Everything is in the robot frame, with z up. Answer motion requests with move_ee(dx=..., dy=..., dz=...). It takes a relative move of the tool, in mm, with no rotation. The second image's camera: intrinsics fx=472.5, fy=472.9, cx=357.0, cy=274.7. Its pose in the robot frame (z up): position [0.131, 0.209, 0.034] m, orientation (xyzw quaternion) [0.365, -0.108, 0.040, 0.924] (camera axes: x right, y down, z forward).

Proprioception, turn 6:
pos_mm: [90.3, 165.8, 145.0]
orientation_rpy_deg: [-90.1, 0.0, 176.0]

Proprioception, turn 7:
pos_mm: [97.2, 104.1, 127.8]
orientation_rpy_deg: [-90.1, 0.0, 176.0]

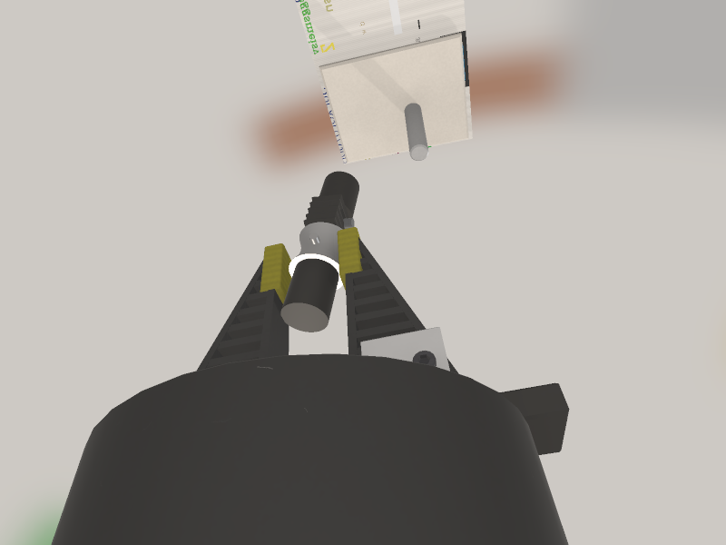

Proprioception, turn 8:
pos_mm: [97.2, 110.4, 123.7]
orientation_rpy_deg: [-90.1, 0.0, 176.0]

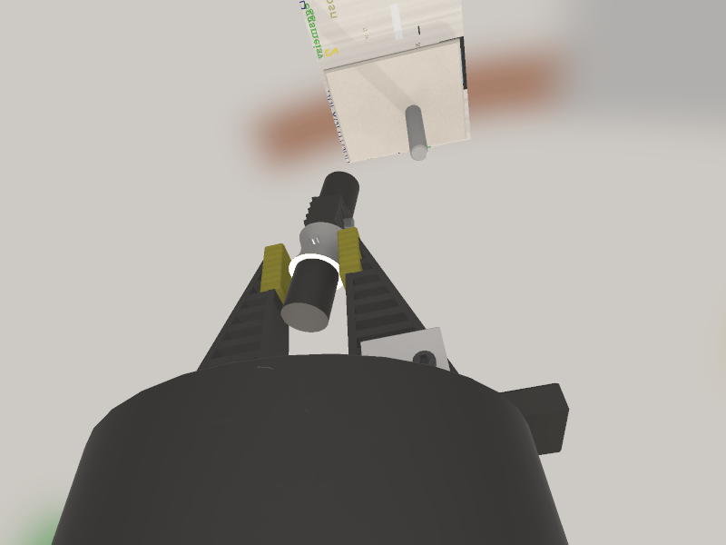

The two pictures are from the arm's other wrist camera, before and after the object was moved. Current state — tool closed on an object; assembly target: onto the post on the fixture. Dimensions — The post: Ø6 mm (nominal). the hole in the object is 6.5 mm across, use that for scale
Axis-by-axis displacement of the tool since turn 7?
[0.0, 6.3, -4.1]
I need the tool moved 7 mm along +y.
move_ee(dx=0.0, dy=7.0, dz=0.0)
